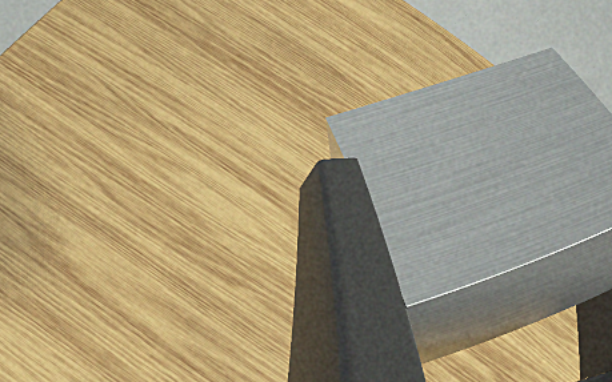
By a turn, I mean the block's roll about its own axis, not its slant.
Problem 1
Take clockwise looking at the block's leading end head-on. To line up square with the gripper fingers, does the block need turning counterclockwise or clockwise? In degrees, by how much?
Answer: counterclockwise, 20°
